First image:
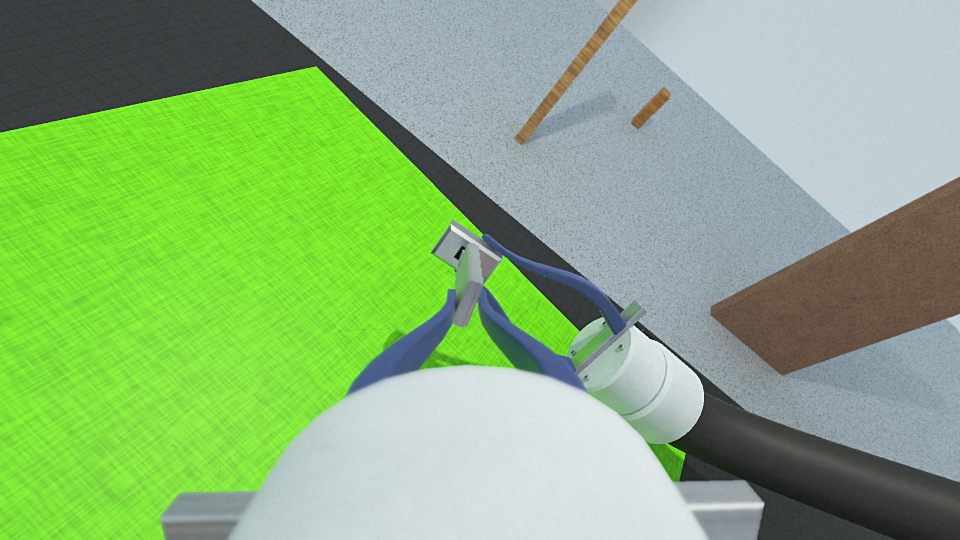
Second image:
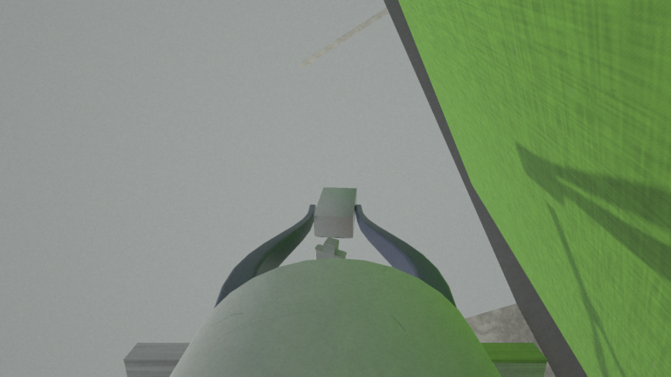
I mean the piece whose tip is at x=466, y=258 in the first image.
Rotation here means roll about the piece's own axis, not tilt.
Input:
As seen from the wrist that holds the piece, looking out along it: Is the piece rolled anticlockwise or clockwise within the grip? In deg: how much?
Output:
22 degrees clockwise
